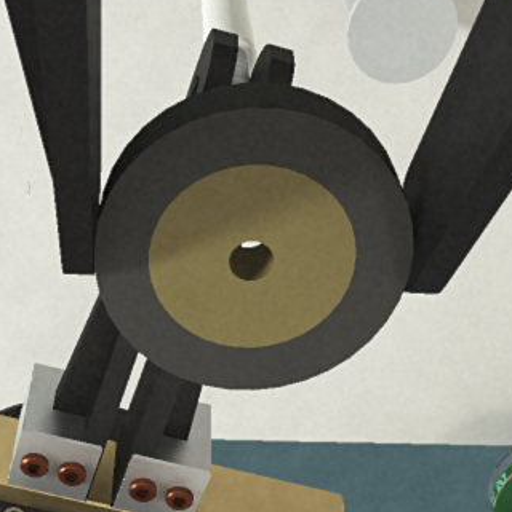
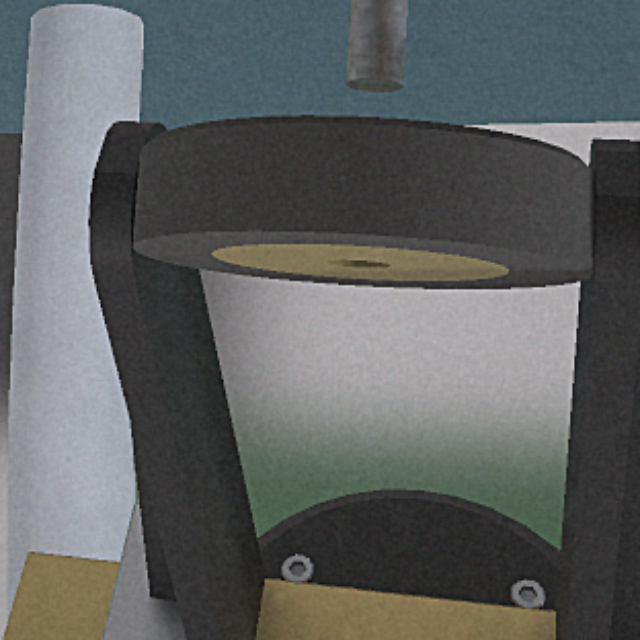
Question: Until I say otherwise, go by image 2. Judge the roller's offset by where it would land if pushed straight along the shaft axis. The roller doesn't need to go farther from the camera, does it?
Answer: Yes, it does.
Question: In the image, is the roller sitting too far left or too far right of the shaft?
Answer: Left
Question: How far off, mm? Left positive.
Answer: 0.7 mm
